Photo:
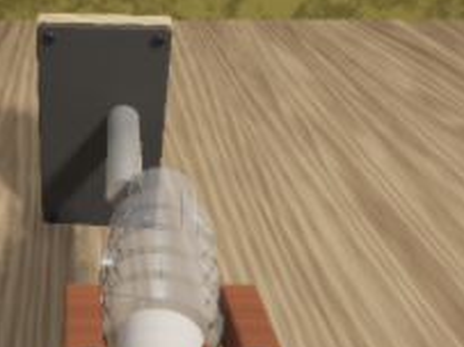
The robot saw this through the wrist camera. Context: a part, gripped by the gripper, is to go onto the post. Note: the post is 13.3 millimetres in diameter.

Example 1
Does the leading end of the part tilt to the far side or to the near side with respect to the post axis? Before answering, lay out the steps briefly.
Leading end at (161, 194)
50 mm back along its center line: (159, 314)
If it were straight, that would be at (175, 311)
The difference has a component of 3.9 px to the far side
At about 2.71 px/mm, that's 3.9 / 2.71 = 1.4 mm
Its rear end leans asin(1.4 / 50) = 2° that way, so its leading end points to the near side
Final answer: Near side
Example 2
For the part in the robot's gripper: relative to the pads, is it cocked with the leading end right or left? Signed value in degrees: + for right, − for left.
9
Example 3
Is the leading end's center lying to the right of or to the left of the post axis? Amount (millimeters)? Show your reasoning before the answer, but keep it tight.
Leading end at (161, 194), post at (124, 195)
Gap along the axis ≈ 1.2 mm
Pushed straight on, it lands at (161, 192)
Its miss has a component of 36.6 px right
Scale that way ≈ 2.88 px/mm
Offset = 36.6 / 2.88 = 12.7 mm
Final answer: 12.7 mm right
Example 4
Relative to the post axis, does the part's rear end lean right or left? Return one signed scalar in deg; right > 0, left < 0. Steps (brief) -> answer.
Leading end at (161, 194)
50 mm back along its center line: (159, 314)
If it were straight, that would be at (175, 311)
The difference has a component of 16.2 px left
At about 3.82 px/mm, that's 16.2 / 3.82 = 4.2 mm
Its rear end leans asin(4.2 / 50) = 5° that way, so its leading end points right
Final answer: -5
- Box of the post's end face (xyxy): [106, 179, 143, 210]
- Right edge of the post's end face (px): (143, 194)
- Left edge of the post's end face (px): (106, 195)
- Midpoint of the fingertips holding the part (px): (158, 304)
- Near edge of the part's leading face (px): (160, 166)
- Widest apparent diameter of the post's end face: 38 px
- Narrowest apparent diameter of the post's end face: 30 px
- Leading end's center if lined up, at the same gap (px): (124, 197)
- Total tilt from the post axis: 5°
